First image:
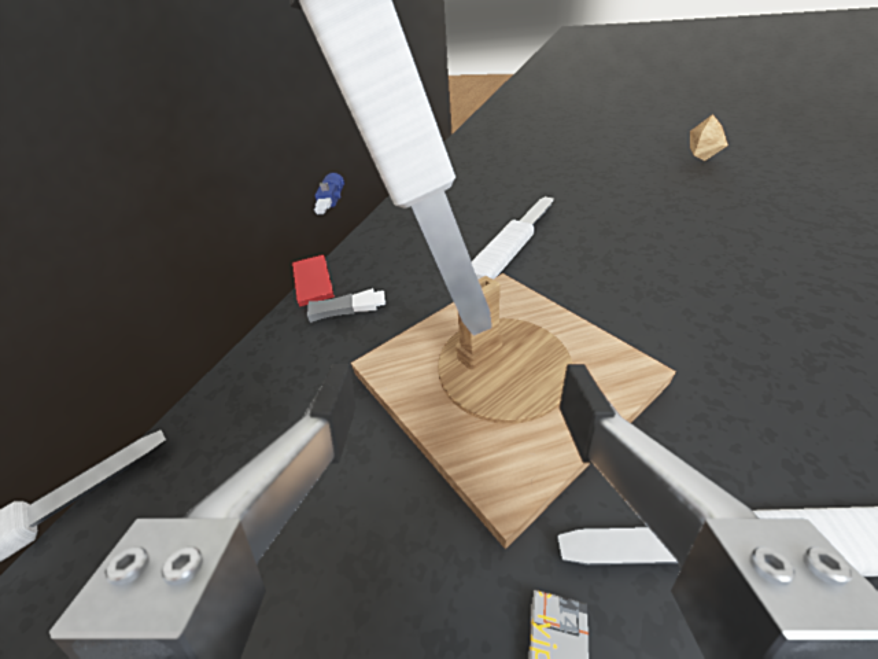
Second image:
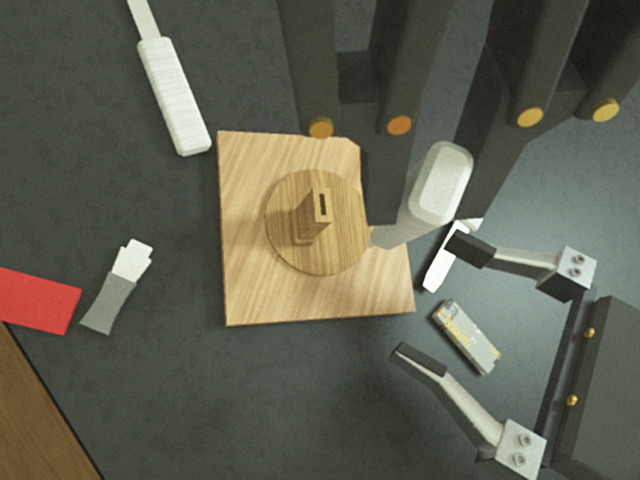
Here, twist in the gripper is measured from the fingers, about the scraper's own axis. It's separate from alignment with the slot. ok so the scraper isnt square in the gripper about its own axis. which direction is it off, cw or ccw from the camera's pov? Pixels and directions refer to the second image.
cw
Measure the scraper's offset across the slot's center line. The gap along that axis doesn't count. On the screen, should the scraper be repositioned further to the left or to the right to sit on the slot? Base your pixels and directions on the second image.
It should be repositioned further to the left.
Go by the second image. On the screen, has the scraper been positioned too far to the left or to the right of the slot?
It has been positioned too far to the right.
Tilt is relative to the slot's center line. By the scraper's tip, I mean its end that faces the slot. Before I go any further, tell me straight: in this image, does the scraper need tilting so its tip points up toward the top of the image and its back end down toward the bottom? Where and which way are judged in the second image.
No
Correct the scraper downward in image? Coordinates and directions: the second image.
No
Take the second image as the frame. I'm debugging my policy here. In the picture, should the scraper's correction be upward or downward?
Upward
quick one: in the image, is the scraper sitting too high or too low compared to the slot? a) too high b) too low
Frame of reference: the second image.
b
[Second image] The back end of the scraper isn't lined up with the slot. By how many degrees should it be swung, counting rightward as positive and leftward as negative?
+16°
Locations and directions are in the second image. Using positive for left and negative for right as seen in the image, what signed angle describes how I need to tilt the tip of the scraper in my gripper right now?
16°
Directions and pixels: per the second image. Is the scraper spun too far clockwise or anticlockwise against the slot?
clockwise
